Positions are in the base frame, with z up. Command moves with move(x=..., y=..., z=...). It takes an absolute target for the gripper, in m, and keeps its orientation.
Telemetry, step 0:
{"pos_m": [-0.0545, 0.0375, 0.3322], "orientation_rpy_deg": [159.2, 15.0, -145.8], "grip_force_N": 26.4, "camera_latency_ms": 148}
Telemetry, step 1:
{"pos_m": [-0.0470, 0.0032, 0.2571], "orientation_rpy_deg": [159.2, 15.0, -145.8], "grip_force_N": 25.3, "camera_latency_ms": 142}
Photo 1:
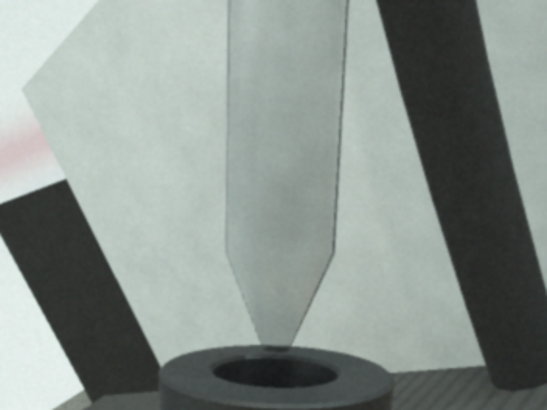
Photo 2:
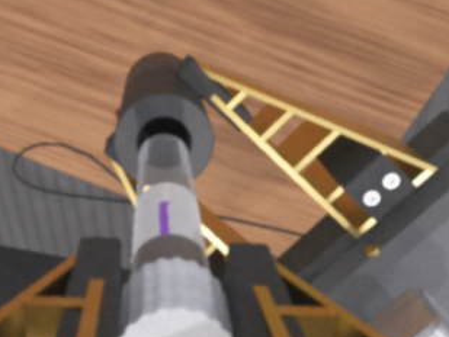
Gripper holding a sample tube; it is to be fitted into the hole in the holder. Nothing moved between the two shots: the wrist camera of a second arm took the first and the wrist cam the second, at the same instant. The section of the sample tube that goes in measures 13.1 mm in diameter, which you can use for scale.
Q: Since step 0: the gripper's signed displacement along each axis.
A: [0.0075, -0.0343, -0.0751]
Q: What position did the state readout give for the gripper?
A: [-0.0470, 0.0032, 0.2571]
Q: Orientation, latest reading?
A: [159.2, 15.0, -145.8]
